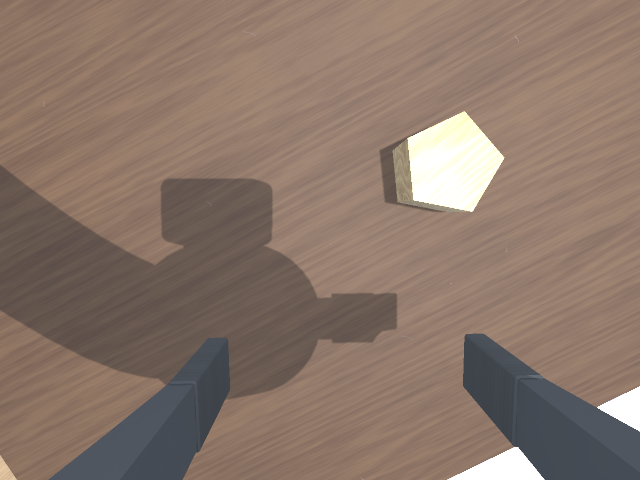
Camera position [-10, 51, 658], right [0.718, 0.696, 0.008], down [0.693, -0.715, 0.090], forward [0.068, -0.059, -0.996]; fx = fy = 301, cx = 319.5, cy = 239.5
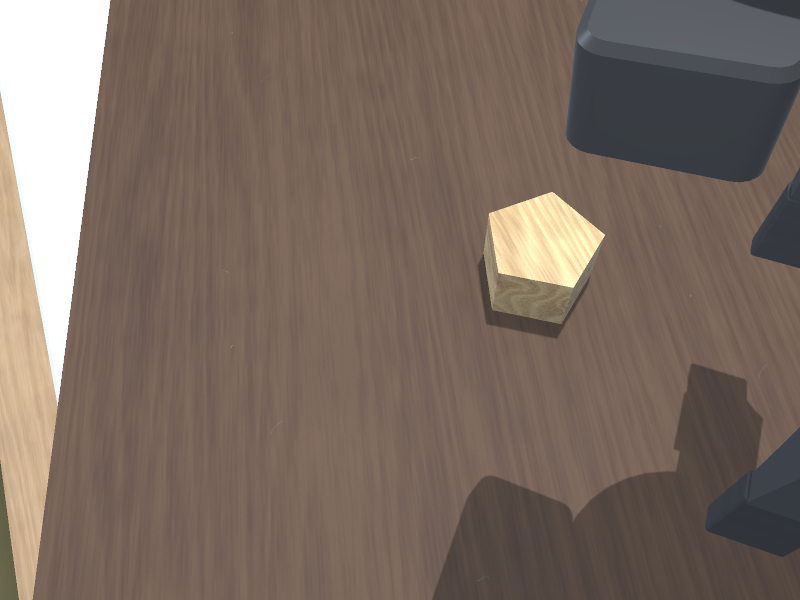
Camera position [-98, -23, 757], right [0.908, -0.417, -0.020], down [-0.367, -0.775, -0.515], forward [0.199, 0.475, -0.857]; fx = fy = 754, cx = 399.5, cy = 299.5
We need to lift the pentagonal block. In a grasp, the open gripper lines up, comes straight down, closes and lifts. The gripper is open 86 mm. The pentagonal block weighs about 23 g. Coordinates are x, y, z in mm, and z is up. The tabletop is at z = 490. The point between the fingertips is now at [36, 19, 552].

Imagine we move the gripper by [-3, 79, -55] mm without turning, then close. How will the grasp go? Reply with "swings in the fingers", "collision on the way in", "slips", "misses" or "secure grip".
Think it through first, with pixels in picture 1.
Open fingertips: [355, 205] and [516, 203]
Their height above the table: 7 mm
Way in: clear.
The fingers overlap it by 20 mm from their tips.
Width at the pads: 35 mm
Once gripped, the pads press on it about 20° from head-on.
Weight: about 23 g
Center of mass: [440, 168], 16 mm horizontally from the middle of where it's gripped
The pads can hold that.
Answer: secure grip

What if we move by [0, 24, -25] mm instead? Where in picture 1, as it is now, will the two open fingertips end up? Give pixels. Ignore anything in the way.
[282, 298] and [474, 295]
